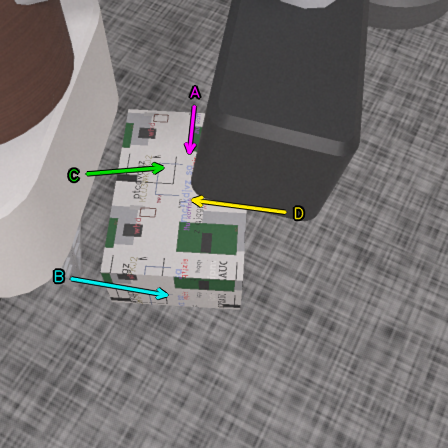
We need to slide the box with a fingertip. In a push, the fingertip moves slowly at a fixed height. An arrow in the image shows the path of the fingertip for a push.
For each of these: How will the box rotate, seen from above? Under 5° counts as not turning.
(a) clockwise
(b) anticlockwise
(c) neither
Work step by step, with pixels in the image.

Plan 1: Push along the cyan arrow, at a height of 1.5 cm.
Center of mass: [182, 206]
Path: [72, 278] to [165, 295]
Looking along the push, its line passes 4.5 cm right of the center of mass.
Pushing on the right turns it counterclockwise.
Answer: b
